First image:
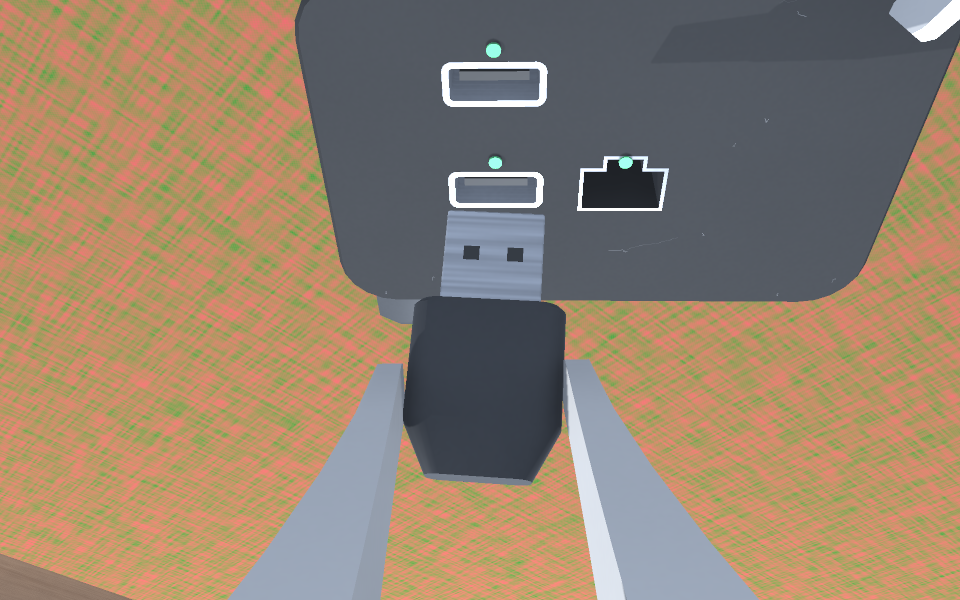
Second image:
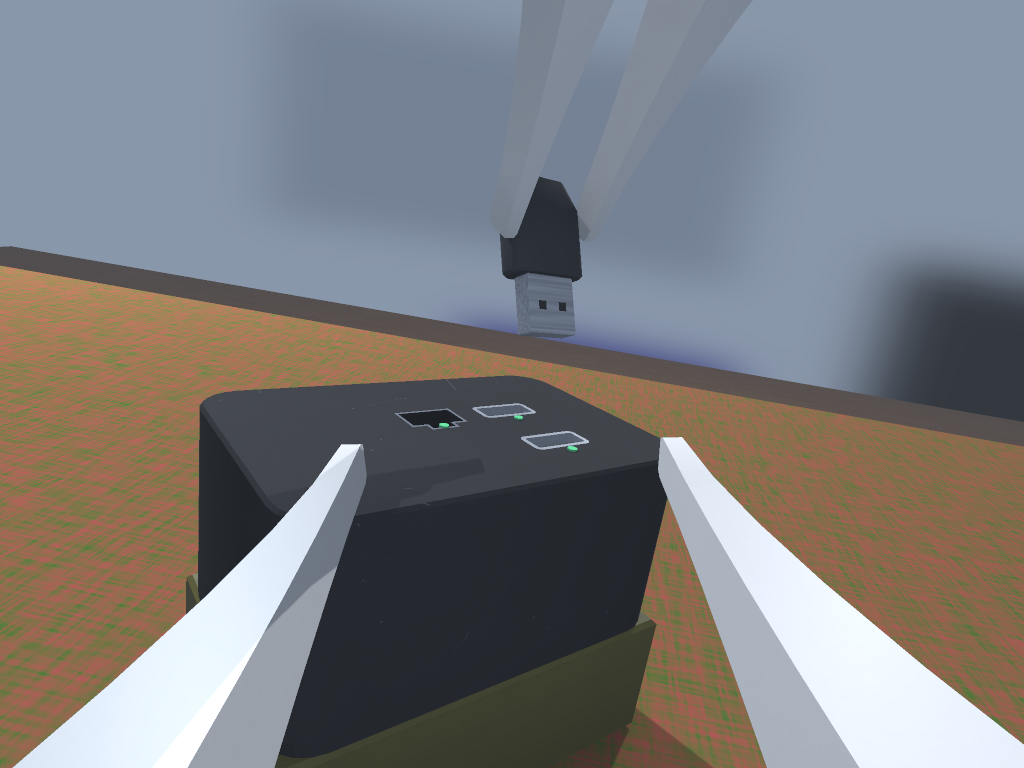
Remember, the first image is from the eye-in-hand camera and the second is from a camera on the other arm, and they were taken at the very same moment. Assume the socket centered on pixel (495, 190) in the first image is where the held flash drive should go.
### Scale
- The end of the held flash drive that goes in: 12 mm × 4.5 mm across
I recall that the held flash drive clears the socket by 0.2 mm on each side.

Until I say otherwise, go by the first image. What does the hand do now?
Tilt the held flash drive's back end 2° to the right and 24° toward the viewer, pivoting on its tip. Move the held flash drive 11.0 mm away from the viewer. Then push it straight in.

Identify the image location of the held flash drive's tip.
[496, 219]

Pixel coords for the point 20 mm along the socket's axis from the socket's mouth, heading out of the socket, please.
[492, 280]

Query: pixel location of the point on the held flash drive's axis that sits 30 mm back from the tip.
[479, 459]

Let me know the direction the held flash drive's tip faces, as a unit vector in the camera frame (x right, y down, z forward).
[0.07, -0.93, 0.35]

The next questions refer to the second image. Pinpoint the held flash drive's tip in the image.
[547, 335]

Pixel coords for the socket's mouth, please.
[504, 410]

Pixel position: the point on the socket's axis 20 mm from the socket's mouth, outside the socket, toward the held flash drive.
[517, 324]

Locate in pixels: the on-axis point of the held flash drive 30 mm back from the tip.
[537, 193]

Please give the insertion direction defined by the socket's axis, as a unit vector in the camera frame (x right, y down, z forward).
[-0.15, 0.95, 0.29]

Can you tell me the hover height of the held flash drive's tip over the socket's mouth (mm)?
20.4 mm

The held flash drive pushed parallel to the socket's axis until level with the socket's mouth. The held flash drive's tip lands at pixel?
[531, 428]

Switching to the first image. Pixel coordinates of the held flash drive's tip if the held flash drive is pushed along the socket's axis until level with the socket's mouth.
[499, 128]

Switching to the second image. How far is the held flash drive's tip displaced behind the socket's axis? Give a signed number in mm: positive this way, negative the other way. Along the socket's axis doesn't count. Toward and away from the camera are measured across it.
-8.9

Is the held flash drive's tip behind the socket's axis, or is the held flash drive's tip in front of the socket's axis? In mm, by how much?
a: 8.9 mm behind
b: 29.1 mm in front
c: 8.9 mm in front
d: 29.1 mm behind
c
